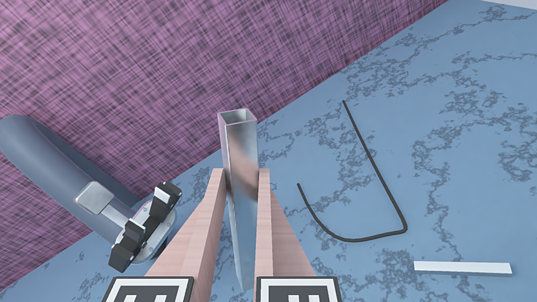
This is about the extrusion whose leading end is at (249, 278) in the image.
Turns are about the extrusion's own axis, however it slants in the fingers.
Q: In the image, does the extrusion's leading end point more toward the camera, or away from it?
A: Away
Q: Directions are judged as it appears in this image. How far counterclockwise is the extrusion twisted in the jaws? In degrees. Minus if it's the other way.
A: 22
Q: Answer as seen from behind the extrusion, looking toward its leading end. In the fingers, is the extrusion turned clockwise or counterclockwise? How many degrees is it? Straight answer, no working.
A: Counterclockwise, 22°
